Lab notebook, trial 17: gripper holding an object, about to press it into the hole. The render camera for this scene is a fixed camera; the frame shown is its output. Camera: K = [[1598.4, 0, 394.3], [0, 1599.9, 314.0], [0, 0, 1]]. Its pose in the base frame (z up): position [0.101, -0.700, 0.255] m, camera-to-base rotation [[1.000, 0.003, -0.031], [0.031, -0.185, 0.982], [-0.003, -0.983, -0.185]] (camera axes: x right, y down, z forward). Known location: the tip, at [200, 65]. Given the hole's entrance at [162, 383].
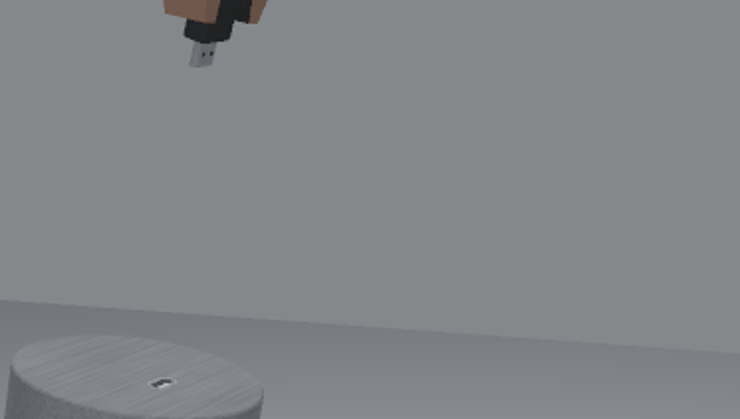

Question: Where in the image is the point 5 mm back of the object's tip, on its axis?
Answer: [204, 46]
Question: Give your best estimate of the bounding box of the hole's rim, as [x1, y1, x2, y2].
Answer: [150, 378, 173, 387]
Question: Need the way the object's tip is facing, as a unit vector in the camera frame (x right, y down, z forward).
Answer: [-0.26, 0.90, 0.36]
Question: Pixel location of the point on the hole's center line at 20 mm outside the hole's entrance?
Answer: [172, 311]
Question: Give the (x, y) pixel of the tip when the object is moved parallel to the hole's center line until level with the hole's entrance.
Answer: [154, 386]
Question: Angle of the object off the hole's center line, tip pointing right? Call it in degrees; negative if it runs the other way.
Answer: -4
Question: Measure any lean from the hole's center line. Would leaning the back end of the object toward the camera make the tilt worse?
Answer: Yes
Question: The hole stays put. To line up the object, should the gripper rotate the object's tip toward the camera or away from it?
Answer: Rotate the tip 8° toward the camera.
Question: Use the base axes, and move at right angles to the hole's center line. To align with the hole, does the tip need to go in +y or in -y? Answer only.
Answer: +y
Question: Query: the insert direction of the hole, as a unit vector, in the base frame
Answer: [-0.18, 0.06, -0.98]
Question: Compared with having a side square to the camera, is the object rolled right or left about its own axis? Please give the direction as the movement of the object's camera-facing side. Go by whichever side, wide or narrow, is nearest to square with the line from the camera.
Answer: left
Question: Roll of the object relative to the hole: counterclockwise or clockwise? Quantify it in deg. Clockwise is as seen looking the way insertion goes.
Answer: Unclear from this view: probably between 23 deg clockwise and 5 deg counterclockwise. A closer look or another angle would help.
